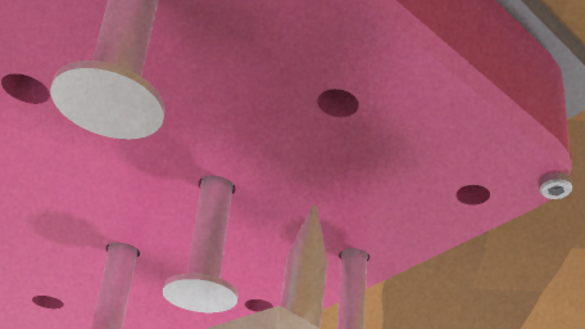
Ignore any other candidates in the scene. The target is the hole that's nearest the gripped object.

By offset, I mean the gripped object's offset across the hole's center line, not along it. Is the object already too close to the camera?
Yes
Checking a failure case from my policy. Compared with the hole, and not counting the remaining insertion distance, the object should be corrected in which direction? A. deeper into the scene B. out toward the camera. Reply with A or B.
A
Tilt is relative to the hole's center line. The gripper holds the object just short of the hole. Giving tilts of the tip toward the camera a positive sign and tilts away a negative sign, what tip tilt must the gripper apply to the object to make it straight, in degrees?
-7°
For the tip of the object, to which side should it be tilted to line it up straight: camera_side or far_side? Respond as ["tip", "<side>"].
["tip", "far_side"]
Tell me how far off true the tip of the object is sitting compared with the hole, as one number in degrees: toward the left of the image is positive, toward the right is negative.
-2°
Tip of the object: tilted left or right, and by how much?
Right by 2°
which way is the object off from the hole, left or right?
left
